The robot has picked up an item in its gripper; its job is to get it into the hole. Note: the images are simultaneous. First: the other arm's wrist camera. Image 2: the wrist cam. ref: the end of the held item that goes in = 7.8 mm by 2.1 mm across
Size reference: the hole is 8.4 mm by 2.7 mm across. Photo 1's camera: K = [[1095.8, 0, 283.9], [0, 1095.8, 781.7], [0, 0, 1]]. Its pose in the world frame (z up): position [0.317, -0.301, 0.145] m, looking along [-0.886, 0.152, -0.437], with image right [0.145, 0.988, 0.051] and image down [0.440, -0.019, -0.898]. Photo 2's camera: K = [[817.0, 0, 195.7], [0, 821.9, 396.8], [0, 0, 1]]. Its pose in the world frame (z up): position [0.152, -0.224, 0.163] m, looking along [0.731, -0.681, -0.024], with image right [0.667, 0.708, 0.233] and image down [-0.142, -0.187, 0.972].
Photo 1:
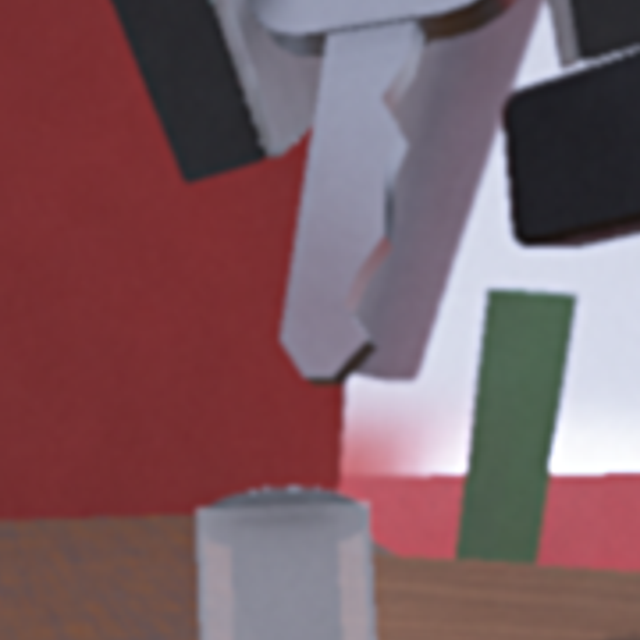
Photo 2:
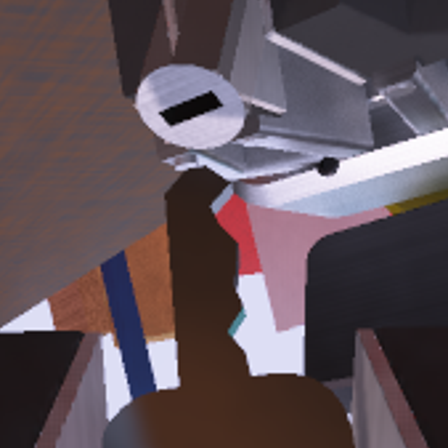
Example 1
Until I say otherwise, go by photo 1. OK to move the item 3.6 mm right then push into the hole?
Not yet. That move goes the wrong way. Swing the item's back end 11 degrees left and 9 degrees away from the camera, pivoting on its tip. Roll it 25 degrees counterclockwise, as seen from its back end. Move the item 3.6 mm left. Then push it straight in.
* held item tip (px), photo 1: [323, 381]
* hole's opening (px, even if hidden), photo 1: [283, 523]
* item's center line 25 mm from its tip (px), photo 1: [372, 67]
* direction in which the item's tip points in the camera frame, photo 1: [-0.16, 0.99, 0.04]
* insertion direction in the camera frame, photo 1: [0.04, 0.99, -0.13]
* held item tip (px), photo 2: [197, 173]
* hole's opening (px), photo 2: [190, 109]
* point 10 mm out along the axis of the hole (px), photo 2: [175, 170]
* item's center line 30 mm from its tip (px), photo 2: [220, 410]
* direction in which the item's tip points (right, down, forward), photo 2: [-0.08, -0.91, 0.41]
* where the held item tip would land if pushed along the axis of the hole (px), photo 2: [214, 99]
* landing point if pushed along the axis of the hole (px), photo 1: [329, 521]
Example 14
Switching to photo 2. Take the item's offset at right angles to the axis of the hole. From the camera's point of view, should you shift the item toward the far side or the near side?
The far side
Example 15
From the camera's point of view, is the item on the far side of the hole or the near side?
The near side
